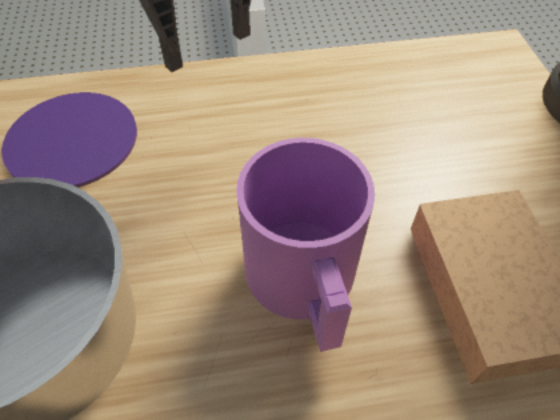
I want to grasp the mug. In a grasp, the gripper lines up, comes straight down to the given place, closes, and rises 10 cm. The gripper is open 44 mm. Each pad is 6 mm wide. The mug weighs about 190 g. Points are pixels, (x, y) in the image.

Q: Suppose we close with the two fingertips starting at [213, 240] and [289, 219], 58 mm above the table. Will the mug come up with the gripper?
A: Yes
